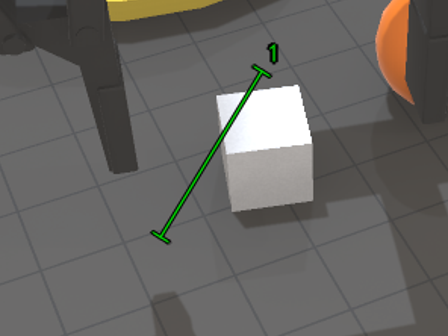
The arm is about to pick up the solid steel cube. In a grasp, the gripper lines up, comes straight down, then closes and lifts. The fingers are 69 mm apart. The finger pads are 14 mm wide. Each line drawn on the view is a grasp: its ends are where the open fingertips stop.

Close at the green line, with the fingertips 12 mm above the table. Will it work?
No.
